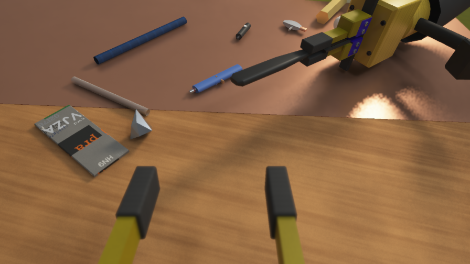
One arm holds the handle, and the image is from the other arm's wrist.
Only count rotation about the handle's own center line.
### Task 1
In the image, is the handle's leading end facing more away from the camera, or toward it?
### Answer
Toward
